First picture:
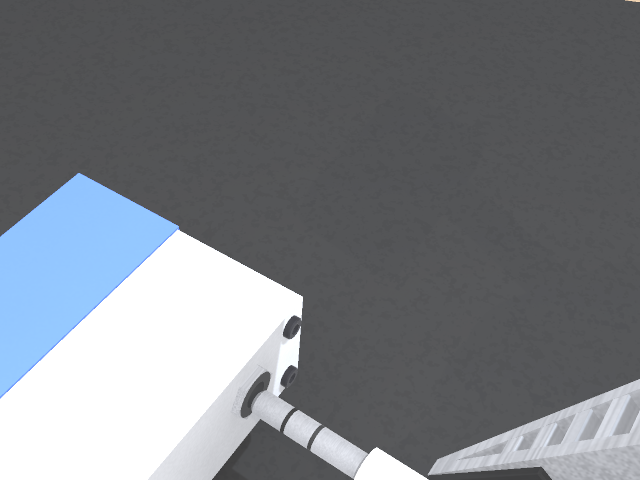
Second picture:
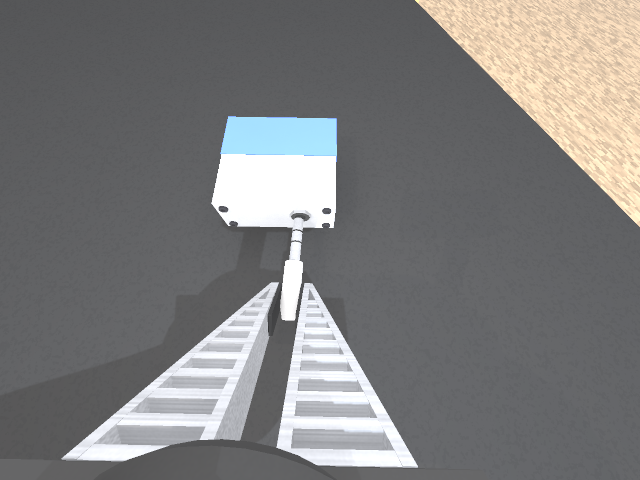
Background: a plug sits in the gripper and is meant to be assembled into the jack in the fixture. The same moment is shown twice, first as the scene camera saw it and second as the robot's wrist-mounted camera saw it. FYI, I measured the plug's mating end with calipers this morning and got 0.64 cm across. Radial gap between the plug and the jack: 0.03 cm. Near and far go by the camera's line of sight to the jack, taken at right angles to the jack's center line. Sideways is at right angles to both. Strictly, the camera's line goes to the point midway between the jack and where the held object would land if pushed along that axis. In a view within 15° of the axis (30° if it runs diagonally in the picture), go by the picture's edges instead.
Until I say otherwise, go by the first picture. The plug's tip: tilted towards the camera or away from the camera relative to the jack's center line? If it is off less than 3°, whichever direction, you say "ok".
ok

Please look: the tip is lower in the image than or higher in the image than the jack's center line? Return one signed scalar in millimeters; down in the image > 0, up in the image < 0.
0.9

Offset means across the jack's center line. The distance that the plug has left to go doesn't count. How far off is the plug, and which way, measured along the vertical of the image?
0.9 mm toward the bottom
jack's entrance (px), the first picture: (255, 394)
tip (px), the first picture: (257, 400)
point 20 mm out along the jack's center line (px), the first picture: (327, 437)
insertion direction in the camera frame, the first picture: [-0.84, -0.43, 0.32]
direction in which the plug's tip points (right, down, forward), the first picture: [-0.82, -0.45, 0.35]
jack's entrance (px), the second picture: (300, 217)
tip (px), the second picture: (298, 218)
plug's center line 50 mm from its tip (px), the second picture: (290, 296)
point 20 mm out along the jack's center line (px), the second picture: (298, 245)
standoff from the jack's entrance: 1.1 mm
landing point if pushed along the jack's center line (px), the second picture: (298, 217)
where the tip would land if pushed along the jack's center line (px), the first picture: (253, 397)
